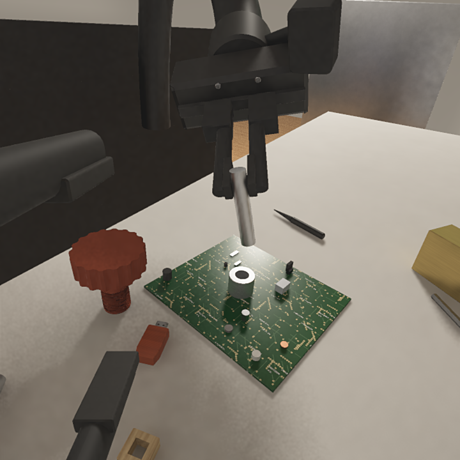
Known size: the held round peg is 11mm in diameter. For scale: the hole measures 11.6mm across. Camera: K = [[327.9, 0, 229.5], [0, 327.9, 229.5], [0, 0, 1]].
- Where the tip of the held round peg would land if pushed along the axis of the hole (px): [245, 271]
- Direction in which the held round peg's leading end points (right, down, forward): [0.15, 0.85, 0.51]
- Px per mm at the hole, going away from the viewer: 0.8
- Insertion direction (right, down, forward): [-0.07, 0.84, 0.53]
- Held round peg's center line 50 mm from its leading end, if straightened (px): [255, 180]
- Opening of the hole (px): [242, 274]
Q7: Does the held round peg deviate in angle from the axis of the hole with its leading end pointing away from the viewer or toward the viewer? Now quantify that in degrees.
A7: 0°
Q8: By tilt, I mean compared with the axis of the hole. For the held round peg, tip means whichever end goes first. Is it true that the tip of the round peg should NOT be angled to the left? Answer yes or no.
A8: no
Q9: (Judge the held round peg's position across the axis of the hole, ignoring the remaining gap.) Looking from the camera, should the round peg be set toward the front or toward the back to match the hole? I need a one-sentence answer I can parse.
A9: It should be set toward the front.
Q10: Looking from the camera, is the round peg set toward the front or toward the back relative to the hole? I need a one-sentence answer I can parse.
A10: It is set toward the back.
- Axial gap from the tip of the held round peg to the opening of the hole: 27.8 mm
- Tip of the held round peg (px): [248, 242]
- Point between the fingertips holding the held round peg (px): [240, 191]
